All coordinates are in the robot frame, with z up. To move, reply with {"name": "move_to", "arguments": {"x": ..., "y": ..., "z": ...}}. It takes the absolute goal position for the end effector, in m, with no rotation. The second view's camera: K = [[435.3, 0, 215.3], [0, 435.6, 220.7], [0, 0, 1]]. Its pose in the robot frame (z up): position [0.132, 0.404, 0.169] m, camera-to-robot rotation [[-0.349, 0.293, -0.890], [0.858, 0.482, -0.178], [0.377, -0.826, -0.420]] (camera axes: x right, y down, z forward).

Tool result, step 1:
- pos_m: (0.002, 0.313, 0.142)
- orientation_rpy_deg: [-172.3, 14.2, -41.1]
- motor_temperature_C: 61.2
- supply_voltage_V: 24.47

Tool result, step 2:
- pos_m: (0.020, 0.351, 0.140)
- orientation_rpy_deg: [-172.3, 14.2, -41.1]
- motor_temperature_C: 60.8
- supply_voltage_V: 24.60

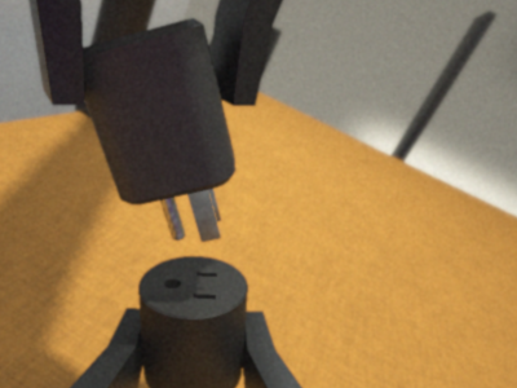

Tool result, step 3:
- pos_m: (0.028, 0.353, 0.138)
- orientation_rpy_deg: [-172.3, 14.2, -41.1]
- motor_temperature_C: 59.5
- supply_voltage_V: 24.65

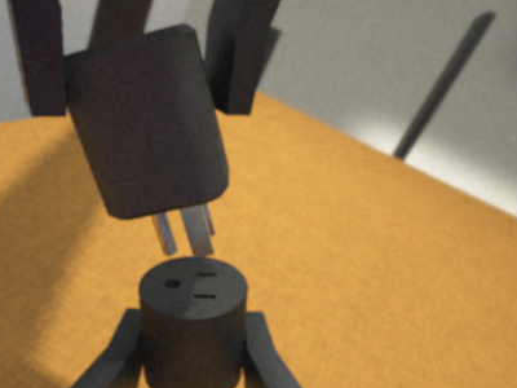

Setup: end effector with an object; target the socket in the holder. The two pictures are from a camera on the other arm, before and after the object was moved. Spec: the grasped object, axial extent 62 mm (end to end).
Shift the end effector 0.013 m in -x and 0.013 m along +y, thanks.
{"name": "move_to", "arguments": {"x": 0.015, "y": 0.366, "z": 0.138}}
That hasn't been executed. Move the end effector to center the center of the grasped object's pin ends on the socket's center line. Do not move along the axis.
{"name": "move_to", "arguments": {"x": 0.025, "y": 0.352, "z": 0.138}}
